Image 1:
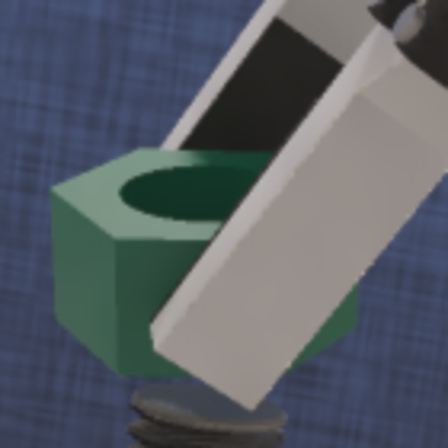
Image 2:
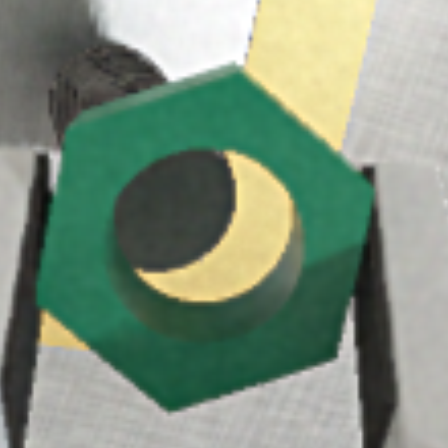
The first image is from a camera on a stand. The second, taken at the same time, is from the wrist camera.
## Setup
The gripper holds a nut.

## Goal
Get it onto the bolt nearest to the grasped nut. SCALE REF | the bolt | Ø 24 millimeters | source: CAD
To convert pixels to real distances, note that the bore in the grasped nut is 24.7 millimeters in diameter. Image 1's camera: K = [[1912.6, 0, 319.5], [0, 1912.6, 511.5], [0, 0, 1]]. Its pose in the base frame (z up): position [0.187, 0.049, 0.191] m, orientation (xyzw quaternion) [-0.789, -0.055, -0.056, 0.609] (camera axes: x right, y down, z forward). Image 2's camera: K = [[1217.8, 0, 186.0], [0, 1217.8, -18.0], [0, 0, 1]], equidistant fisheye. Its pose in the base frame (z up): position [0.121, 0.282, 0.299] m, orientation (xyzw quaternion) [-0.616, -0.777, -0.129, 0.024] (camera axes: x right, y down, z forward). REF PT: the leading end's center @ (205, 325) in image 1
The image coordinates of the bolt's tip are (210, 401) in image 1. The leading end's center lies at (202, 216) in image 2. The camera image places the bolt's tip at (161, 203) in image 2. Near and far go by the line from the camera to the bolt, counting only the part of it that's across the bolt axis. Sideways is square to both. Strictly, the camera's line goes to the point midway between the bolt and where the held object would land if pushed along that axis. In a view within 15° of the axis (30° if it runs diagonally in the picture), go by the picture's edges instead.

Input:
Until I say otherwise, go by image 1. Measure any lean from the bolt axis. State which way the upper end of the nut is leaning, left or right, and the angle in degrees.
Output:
Left, 8 degrees
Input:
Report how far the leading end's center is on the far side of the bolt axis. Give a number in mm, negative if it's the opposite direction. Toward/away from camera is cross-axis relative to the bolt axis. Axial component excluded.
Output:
+4
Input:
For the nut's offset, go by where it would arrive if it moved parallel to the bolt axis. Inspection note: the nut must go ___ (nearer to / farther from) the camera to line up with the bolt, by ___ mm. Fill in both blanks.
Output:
Nearer to, 4 mm
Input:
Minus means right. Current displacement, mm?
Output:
2 mm
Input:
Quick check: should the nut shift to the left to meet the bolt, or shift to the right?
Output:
It should shift to the right.
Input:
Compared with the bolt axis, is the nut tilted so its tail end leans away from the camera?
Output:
no
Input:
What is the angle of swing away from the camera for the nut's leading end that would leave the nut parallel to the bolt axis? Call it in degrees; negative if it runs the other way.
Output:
-14
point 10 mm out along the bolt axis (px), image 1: (220, 335)
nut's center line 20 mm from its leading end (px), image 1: (205, 195)
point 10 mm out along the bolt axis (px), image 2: (174, 227)
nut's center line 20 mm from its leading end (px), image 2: (203, 247)
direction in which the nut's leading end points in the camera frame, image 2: [0.01, 0.00, 1.00]
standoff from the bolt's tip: 11 mm
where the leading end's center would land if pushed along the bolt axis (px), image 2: (187, 191)
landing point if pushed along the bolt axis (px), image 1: (195, 394)
